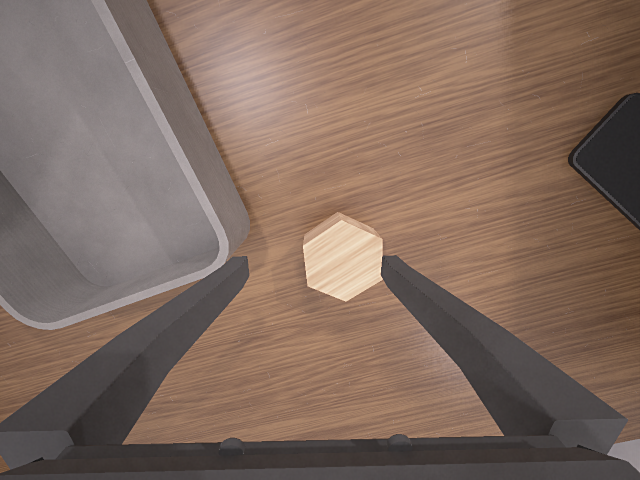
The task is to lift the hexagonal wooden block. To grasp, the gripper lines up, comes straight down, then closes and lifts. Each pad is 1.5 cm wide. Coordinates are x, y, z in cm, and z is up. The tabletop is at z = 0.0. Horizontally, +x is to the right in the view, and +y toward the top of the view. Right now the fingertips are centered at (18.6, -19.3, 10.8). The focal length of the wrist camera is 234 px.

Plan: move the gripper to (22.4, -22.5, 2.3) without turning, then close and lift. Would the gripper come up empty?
Yes
